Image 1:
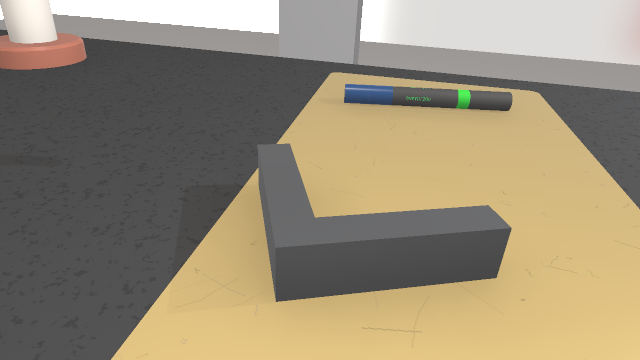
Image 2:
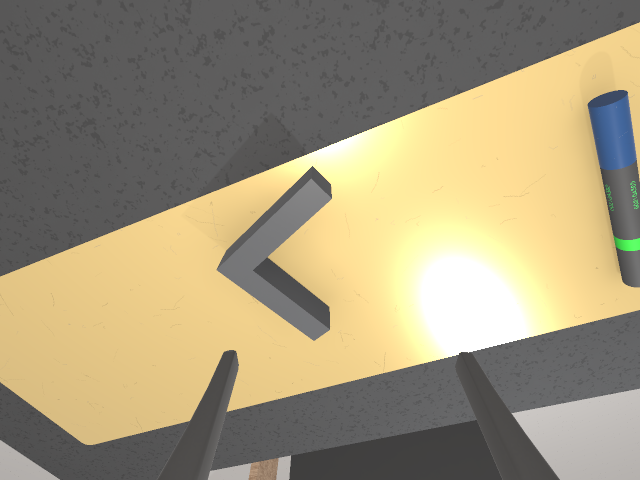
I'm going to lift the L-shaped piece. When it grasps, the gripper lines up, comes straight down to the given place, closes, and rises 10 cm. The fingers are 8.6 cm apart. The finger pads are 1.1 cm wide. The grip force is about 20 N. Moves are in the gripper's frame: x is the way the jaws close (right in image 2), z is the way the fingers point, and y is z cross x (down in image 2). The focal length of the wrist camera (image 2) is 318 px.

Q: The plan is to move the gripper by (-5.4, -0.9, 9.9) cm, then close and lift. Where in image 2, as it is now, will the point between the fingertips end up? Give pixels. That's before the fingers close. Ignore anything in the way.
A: (255, 224)

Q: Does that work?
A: Yes
